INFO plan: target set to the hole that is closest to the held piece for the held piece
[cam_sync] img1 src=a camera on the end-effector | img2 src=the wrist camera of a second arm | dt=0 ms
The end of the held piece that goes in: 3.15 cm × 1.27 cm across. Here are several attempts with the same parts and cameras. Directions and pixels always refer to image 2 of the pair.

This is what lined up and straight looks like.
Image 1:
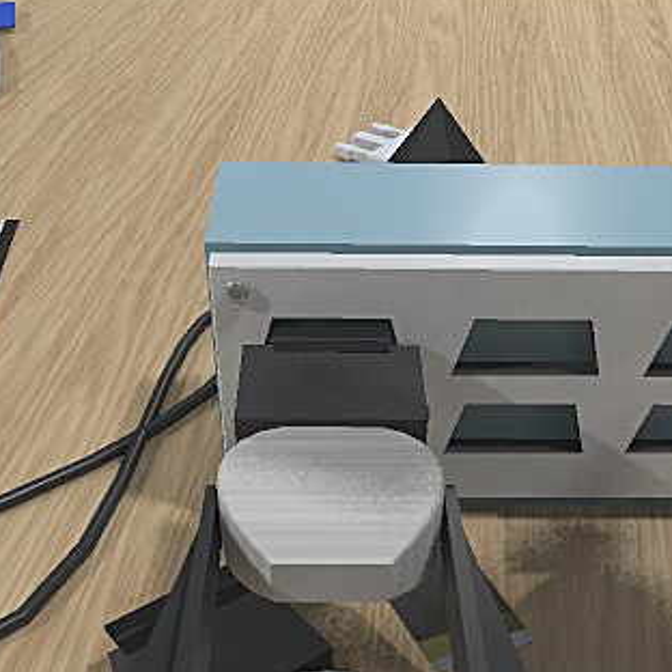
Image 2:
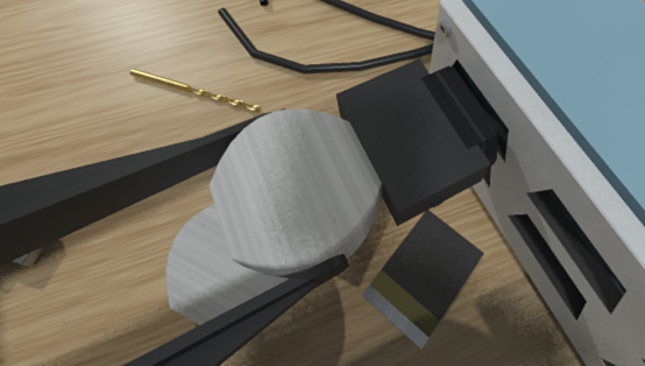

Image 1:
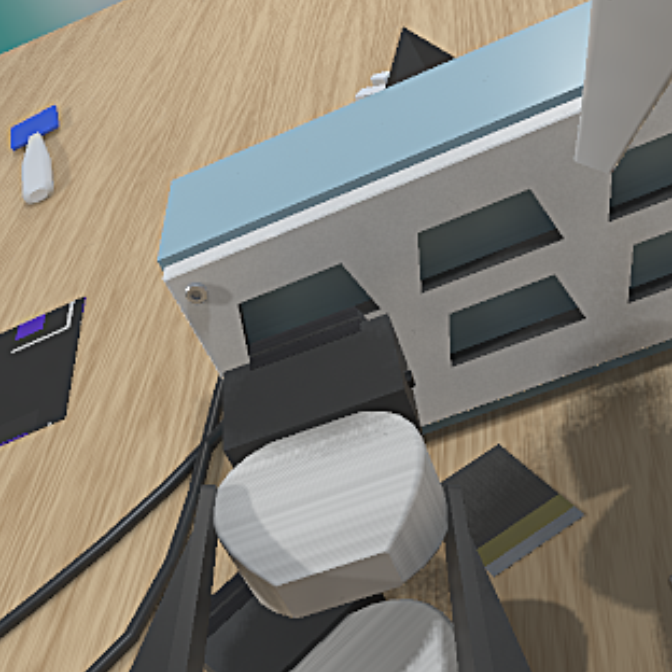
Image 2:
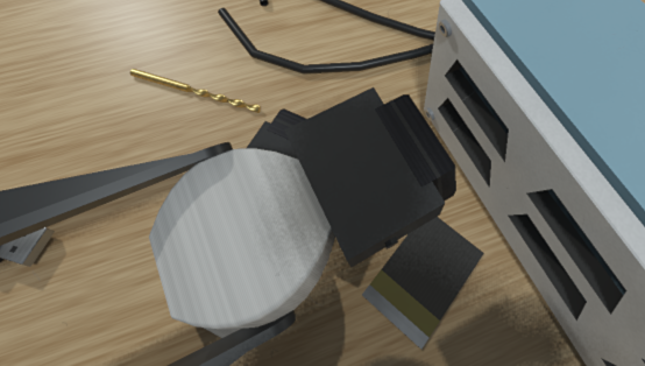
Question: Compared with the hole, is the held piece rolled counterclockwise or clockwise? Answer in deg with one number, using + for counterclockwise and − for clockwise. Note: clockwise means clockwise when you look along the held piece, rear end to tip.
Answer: -2
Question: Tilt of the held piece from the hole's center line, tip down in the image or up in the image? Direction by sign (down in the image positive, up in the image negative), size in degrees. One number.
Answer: -2
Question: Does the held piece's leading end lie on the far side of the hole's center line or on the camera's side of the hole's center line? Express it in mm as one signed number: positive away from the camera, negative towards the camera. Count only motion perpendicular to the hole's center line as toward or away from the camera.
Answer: -1.0
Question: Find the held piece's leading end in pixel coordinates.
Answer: (429, 137)
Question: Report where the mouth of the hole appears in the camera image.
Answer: (477, 105)

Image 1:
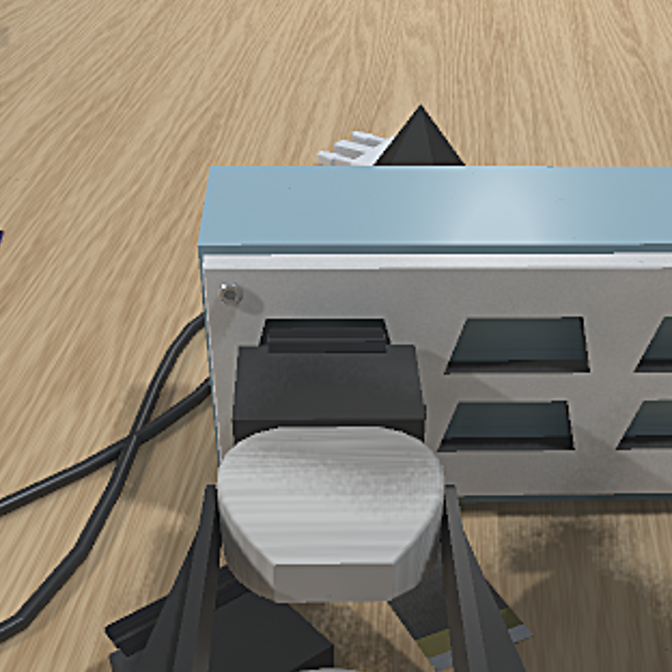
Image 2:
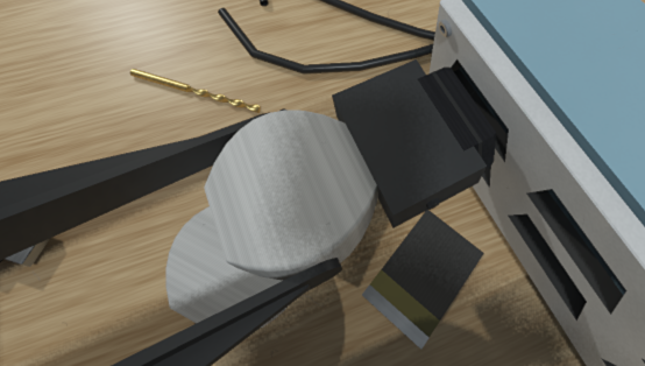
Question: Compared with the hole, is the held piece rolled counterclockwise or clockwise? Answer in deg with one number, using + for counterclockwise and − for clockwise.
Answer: 0
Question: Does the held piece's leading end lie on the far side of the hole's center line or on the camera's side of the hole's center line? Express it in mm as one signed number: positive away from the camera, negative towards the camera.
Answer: -0.7
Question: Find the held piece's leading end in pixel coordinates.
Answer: (468, 108)
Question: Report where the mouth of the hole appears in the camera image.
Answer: (477, 105)
